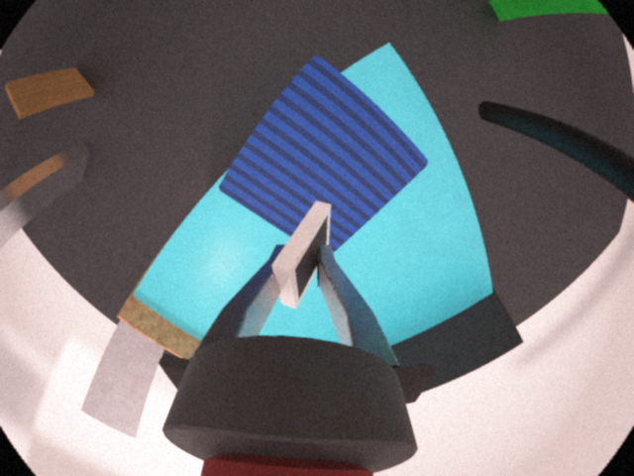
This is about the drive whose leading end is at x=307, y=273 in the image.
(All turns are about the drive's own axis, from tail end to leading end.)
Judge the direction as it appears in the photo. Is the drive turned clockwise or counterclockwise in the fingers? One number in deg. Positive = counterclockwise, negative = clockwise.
-23
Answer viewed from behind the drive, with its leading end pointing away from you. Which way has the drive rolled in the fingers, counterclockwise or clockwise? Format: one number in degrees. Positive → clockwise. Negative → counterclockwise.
23
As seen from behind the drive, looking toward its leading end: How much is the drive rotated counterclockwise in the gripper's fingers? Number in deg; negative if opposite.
-23
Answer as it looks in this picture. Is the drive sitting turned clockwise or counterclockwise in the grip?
Clockwise
